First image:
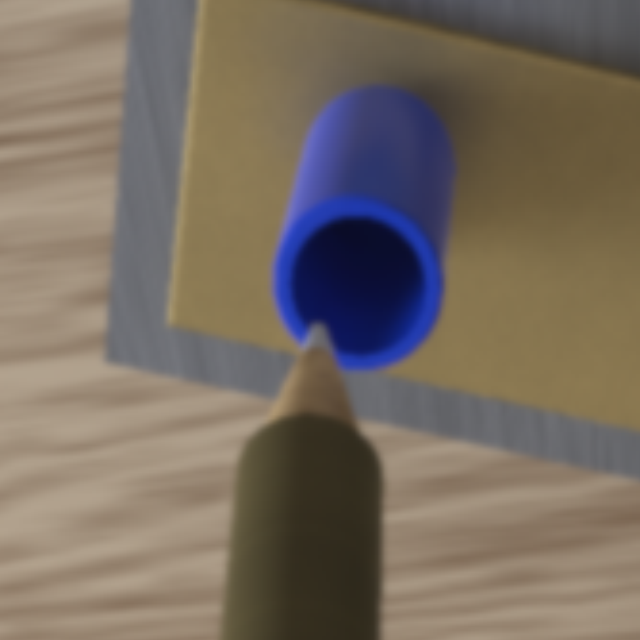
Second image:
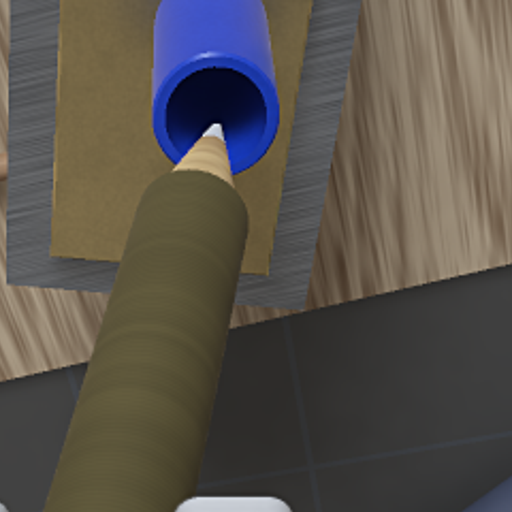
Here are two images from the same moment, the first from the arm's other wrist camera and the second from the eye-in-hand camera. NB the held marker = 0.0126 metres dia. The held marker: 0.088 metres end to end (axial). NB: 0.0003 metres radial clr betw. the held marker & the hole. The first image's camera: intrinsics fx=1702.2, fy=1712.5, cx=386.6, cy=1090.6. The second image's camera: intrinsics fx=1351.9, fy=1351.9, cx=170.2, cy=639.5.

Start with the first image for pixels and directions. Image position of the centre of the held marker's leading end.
(318, 330)
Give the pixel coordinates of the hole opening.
(358, 287)
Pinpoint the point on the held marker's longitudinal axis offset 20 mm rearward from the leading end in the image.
(310, 467)
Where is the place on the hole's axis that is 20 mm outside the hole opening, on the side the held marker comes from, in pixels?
(341, 382)
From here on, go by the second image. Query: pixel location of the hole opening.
(215, 118)
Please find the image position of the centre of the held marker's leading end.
(216, 128)
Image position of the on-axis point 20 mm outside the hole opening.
(219, 189)
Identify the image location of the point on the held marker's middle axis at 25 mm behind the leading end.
(188, 238)
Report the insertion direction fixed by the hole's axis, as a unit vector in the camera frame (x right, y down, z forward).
[0.00, -0.69, 0.72]
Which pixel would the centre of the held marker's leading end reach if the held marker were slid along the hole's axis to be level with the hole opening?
(214, 95)
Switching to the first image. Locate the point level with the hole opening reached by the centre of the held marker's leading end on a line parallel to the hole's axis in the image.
(327, 286)
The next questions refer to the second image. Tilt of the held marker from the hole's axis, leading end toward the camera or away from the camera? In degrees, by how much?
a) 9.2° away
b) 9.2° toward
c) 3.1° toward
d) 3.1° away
c
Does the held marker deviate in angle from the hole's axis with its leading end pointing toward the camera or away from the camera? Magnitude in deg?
3.1° toward
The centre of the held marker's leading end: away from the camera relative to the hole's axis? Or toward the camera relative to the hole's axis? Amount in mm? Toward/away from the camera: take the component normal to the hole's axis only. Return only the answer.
2.9 mm toward
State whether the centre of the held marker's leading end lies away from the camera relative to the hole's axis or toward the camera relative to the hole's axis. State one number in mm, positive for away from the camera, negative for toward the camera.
-2.9
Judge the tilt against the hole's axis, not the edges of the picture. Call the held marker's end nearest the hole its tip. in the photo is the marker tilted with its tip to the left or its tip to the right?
right
